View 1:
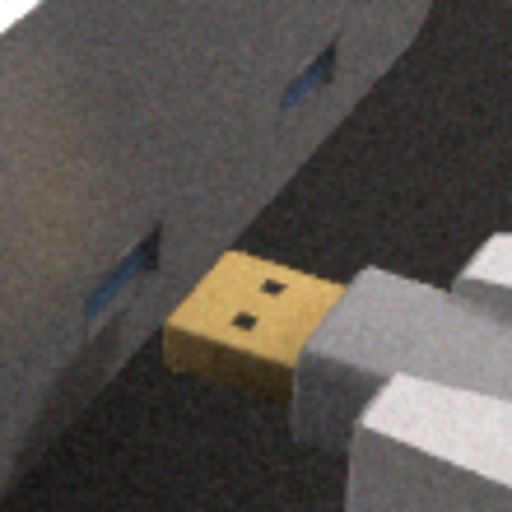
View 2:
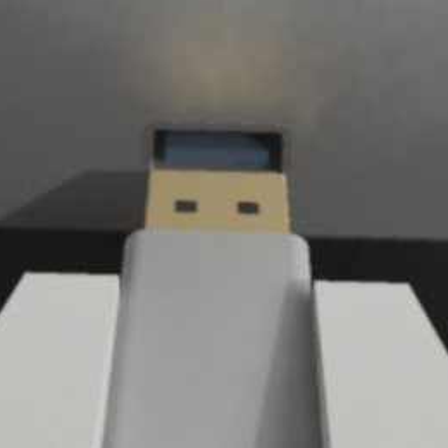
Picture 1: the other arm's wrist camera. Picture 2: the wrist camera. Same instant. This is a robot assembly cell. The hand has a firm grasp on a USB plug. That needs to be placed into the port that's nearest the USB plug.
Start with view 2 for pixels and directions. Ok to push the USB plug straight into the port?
Yes. It's lined up and straight, so slide it straight in.
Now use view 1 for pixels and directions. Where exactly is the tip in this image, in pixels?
(195, 305)
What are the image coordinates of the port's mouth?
(124, 283)
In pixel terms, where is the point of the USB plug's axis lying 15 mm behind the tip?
(361, 361)
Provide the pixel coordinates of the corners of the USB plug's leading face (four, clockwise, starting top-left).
(228, 247), (225, 290), (160, 366), (162, 321)
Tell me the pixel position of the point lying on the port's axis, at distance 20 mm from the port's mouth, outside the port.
(342, 356)
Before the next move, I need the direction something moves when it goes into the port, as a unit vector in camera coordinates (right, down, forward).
[-0.90, -0.28, 0.32]
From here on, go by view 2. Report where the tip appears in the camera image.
(217, 191)
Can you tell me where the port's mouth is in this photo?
(216, 152)
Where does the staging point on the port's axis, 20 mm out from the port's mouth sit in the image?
(213, 285)
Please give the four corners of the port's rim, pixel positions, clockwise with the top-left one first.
(150, 128), (283, 132), (281, 176), (150, 172)
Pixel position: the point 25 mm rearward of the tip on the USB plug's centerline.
(213, 383)
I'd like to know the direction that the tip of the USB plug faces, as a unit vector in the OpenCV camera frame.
[0.04, -0.43, 0.90]
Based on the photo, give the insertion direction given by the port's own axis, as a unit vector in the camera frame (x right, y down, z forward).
[0.04, -0.43, 0.90]
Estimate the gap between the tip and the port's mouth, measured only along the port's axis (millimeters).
6.6 mm
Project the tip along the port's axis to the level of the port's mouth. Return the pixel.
(218, 152)
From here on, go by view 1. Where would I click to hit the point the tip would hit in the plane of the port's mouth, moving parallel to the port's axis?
(125, 282)
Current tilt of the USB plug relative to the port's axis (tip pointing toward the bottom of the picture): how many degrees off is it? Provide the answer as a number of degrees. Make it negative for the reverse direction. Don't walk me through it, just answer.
0.0
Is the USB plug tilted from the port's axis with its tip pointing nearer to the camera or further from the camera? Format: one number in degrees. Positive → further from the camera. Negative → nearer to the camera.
0.0
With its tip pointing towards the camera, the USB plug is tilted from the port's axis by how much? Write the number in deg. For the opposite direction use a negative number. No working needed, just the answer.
0.0
